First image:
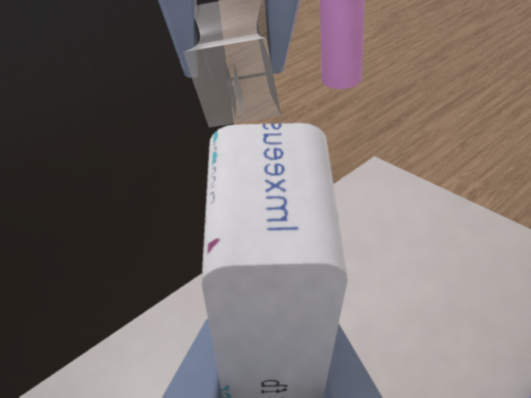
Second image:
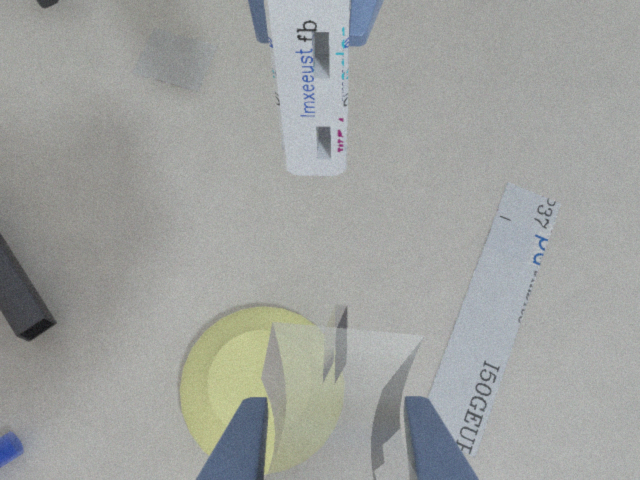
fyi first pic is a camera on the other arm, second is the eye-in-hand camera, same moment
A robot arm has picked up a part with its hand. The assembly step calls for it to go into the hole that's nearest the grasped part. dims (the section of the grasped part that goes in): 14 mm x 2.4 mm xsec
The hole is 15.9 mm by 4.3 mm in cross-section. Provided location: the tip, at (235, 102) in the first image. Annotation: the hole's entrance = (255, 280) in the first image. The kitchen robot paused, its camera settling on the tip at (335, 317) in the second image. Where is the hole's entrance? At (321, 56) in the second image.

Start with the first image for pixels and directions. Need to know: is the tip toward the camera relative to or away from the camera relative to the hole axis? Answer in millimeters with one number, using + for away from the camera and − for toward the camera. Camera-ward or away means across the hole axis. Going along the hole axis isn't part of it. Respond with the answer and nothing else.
3.3
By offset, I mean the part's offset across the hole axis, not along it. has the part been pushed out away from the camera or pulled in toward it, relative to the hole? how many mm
pushed out away from the camera, 3.3 mm
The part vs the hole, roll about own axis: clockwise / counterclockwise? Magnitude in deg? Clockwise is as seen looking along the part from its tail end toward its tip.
10 degrees clockwise
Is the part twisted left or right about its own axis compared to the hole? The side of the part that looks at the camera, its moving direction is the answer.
left
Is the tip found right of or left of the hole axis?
left
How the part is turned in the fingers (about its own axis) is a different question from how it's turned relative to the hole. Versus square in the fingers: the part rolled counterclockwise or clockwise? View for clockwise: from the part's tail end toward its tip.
clockwise
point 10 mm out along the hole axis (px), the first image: (254, 246)
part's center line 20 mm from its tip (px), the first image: (235, 66)
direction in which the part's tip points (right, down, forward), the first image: [0.03, 0.76, -0.65]
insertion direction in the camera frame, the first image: [0.03, 0.76, -0.65]
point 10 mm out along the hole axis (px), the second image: (319, 85)
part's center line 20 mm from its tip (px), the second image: (332, 415)
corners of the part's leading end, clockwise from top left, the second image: (335, 303), (347, 304), (335, 329), (325, 328)
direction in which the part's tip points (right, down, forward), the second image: [0.04, -0.87, 0.50]
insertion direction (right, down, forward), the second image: [0.04, -0.87, 0.50]
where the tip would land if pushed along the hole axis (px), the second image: (343, 65)
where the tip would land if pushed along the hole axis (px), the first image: (232, 287)
